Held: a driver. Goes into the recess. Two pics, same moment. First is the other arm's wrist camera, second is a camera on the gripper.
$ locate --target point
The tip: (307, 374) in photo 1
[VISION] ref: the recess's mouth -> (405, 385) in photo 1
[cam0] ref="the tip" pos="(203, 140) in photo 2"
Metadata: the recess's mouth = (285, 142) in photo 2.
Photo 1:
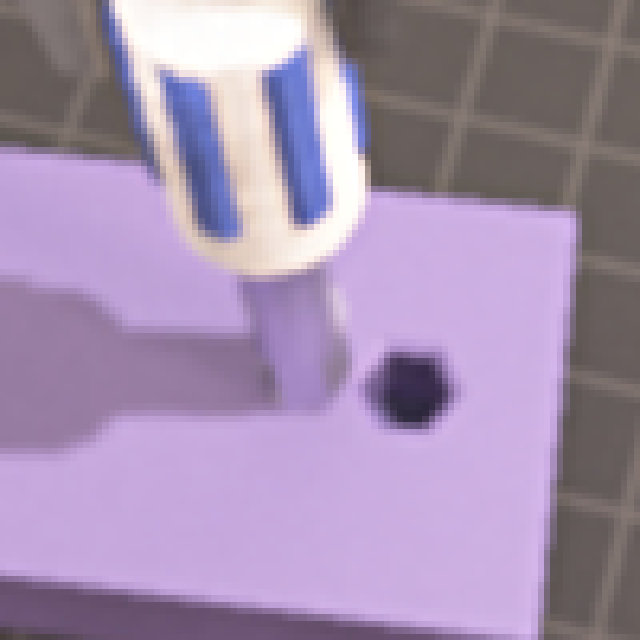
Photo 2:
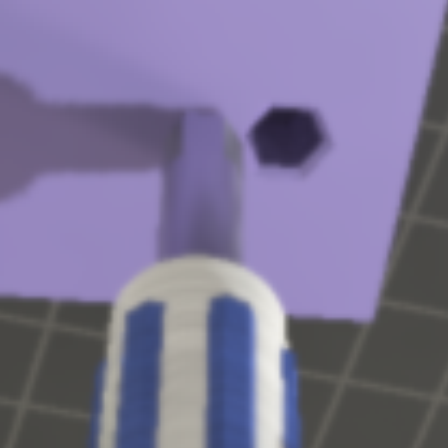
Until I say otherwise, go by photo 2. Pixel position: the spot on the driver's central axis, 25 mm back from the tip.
(199, 262)
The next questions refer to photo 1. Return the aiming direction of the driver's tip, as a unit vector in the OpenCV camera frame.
[0.11, 0.58, 0.81]
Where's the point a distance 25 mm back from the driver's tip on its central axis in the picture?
(280, 252)
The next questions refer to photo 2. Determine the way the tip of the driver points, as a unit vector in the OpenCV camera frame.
[0.03, -0.47, 0.88]
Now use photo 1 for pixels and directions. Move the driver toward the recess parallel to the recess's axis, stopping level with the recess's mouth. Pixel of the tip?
(307, 376)
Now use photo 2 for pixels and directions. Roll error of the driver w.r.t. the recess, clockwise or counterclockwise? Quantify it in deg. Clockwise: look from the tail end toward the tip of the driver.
7° counterclockwise
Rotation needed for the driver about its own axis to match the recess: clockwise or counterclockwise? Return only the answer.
clockwise
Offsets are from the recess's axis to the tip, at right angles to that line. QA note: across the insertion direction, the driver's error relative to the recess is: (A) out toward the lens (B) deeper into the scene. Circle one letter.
A
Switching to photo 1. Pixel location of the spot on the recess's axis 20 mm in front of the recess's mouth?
(410, 291)
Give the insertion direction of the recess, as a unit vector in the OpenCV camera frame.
[0.01, 0.57, 0.82]
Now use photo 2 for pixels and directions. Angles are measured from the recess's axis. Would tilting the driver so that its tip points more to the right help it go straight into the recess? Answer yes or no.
no
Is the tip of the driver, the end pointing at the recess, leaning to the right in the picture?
Yes
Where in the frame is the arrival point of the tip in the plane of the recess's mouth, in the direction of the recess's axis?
(203, 137)
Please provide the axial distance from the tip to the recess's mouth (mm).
0.6
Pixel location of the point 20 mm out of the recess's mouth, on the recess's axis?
(307, 239)
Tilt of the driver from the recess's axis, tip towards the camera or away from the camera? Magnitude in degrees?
2° away
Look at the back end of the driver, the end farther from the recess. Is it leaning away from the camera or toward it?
Toward it
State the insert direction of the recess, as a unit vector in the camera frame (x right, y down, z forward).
[-0.07, -0.48, 0.87]
